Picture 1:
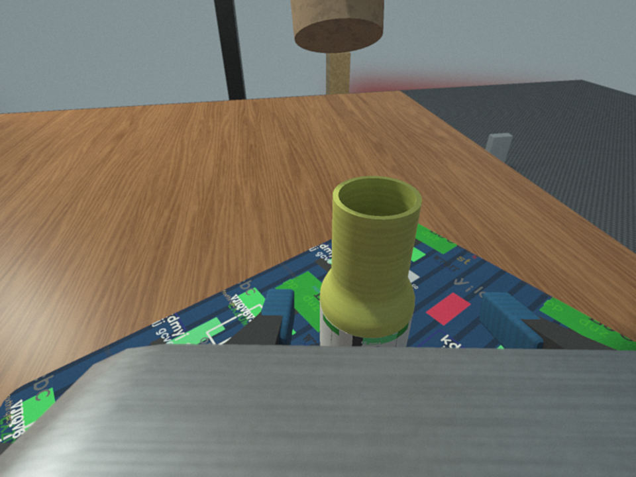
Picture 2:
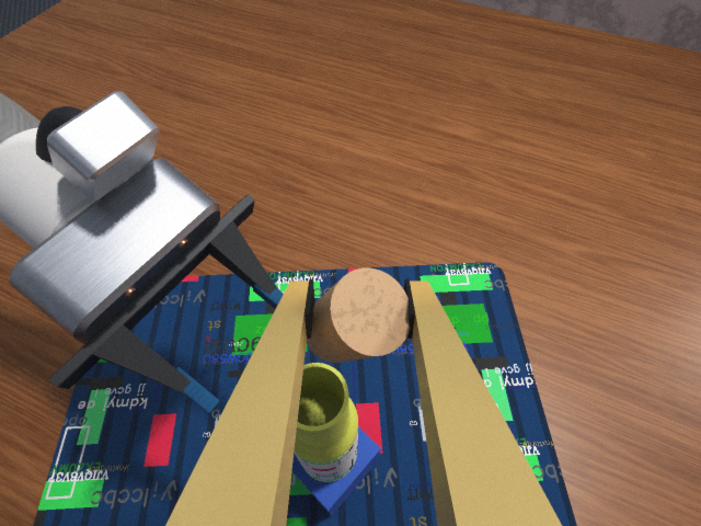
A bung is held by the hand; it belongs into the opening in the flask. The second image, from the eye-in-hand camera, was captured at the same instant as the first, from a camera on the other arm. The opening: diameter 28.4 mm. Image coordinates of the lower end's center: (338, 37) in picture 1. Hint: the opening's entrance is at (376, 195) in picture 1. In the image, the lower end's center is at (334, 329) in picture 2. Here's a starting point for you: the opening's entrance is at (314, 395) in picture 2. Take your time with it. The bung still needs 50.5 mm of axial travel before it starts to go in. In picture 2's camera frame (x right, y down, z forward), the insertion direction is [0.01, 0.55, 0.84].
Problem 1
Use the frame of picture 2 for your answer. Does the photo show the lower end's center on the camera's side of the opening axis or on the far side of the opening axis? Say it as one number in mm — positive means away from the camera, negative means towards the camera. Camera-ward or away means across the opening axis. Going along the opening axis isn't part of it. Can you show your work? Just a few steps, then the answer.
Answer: Picture 2: lower end at (334, 329), opening at (314, 395)
Picture 1: lower end at (338, 37), opening at (376, 195)
Let g be the gap along the axis, d the offset away from picture 2's camera, and s the offset to the right in picture 2
s ≈ 12.8 mm
In picture 2 it looks 21.9 mm out along the axis: 0.3 g + 0.95 d - 0.09 s = 21.9
In picture 1 it looks 44.3 mm out along the axis: 0.88 g - 0.4 d + 0.27 s = 44.3
Solving: g = 50.2 mm, d = 8.4 mm
Final answer: 8.4
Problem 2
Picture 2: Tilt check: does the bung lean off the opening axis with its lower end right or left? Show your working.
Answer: Lower end at (334, 329)
30 mm back along its center line: (366, 313)
If it were straight, that would be at (331, 291)
The difference has a component of 30.5 px right
At about 2.97 px/mm, that's 30.5 / 2.97 = 10.3 mm
Its rear end leans asin(10.3 / 30) = 20° that way, so its lower end points left
Final answer: Left
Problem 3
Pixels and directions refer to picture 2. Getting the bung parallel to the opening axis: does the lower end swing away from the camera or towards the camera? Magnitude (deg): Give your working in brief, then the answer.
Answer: Lower end at (334, 329)
30 mm back along its center line: (366, 313)
If it were straight, that would be at (331, 291)
The difference has a component of 23.2 px towards the camera
At about 2.65 px/mm, that's 23.2 / 2.65 = 8.8 mm
Its rear end leans asin(8.8 / 30) = 17° that way, so its lower end points away from the camera
Final answer: Towards, 17 degrees
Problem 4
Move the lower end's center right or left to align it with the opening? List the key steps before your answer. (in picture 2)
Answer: Lower end at (334, 329), opening at (314, 395)
Gap along the axis ≈ 50.5 mm
Pushed straight in, it lands at (338, 373)
Its miss has a component of 26.7 px right
Scale that way ≈ 2.08 px/mm
Offset = 26.7 / 2.08 = 12.8 mm
Final answer: Left
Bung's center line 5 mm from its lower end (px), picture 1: (337, 19)
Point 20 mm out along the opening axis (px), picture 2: (311, 381)
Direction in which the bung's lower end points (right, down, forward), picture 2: [-0.38, 0.31, 0.87]
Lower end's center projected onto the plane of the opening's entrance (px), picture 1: (335, 192)
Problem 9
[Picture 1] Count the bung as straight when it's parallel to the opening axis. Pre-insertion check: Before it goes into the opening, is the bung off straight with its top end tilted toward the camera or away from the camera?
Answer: Its top end is tilted 26° away from the camera.
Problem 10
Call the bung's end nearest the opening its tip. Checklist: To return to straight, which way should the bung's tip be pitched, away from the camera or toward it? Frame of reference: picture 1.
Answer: The tip should be pitched 26° away from the camera.
